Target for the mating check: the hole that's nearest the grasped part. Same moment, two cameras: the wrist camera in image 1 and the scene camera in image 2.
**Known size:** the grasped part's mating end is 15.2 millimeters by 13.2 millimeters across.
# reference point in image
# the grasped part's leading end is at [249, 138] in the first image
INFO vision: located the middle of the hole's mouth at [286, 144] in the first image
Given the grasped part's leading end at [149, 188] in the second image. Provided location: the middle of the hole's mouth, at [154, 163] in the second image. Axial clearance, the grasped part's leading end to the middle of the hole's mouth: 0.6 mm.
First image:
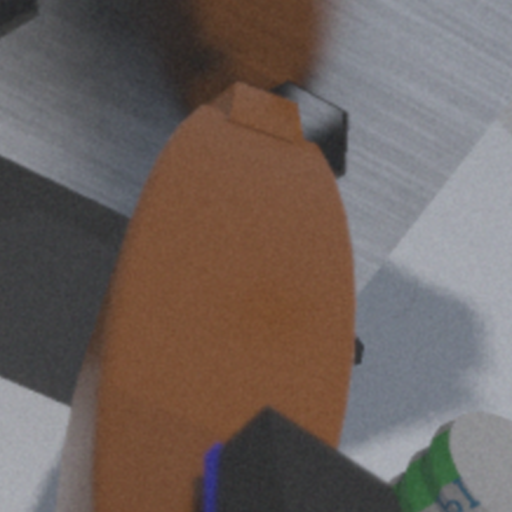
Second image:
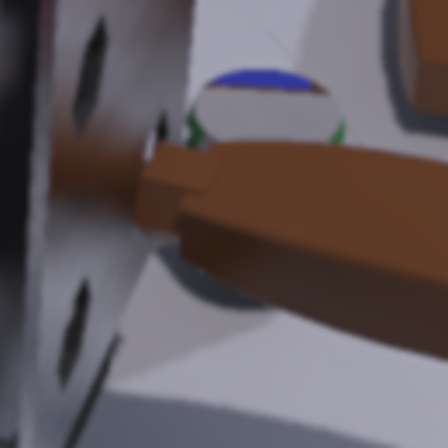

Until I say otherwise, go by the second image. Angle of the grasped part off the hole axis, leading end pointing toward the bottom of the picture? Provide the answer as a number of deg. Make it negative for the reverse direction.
-2

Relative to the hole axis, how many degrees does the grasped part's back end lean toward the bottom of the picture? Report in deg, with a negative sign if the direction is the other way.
+2

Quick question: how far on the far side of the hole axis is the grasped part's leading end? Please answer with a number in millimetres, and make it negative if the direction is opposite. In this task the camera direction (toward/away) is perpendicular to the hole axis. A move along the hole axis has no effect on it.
-2.8

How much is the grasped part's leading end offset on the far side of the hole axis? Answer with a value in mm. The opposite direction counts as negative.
-2.8

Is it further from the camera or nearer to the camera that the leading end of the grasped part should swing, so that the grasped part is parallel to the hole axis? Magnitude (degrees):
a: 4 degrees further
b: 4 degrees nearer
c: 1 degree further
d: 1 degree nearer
b

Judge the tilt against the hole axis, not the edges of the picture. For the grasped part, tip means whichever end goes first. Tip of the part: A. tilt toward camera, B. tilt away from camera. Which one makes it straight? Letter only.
A

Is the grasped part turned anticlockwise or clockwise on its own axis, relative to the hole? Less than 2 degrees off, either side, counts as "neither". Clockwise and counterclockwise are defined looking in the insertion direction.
anticlockwise
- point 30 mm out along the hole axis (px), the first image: [284, 291]
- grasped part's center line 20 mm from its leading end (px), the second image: [278, 220]
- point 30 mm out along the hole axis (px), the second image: [350, 206]
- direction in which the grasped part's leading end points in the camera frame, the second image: [-0.96, -0.23, 0.18]
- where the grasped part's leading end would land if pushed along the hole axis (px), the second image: [145, 187]
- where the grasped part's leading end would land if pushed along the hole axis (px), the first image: [249, 135]

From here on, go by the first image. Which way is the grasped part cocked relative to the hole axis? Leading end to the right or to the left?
right
